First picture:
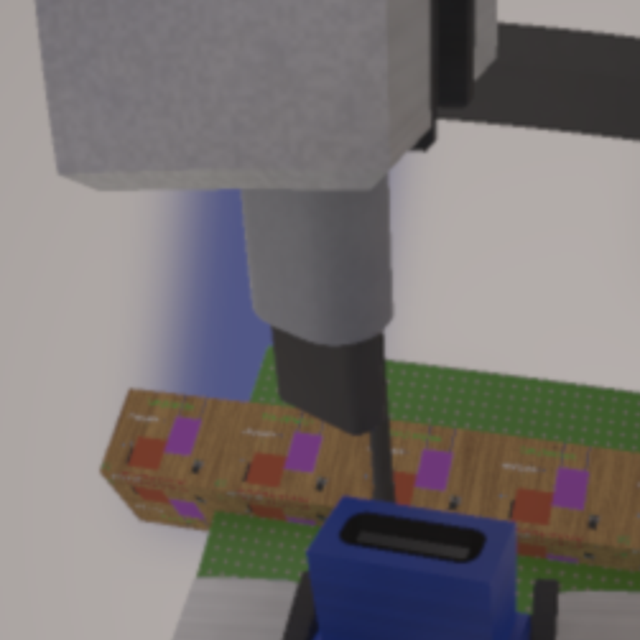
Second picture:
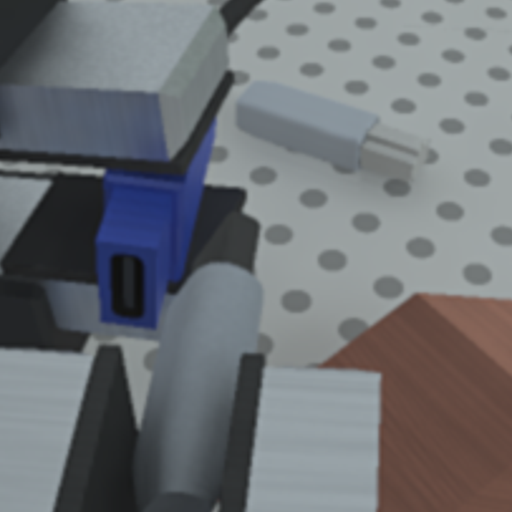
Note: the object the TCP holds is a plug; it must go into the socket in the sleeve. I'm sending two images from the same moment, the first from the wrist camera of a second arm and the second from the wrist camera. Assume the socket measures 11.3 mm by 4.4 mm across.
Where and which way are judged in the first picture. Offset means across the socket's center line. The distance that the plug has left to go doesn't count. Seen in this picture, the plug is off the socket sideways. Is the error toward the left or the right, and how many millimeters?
Toward the left, 5 mm
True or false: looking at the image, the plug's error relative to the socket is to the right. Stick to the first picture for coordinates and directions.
False
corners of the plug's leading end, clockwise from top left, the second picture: x=233, y=206, x=265, y=221, x=220, y=280, x=190, y=265
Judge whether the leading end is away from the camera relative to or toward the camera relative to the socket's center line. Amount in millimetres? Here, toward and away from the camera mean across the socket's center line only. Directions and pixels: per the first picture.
16 mm away
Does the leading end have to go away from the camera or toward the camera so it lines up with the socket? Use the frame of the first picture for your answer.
toward
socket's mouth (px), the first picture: x=411, y=536
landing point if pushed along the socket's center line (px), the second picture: x=229, y=229
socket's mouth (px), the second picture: x=127, y=287
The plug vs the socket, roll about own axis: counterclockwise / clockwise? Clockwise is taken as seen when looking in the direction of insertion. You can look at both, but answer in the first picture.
clockwise
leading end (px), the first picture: x=330, y=409
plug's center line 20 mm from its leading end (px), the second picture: x=199, y=381
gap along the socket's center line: 2 mm
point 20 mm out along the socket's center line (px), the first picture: x=395, y=291
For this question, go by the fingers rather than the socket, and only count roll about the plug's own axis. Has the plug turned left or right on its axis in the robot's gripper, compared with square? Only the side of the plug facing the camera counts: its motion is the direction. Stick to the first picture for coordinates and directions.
left
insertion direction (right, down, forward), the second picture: [0.04, -0.71, 0.70]
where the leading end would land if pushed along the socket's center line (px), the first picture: x=333, y=434
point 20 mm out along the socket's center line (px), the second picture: x=93, y=414
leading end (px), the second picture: x=226, y=244
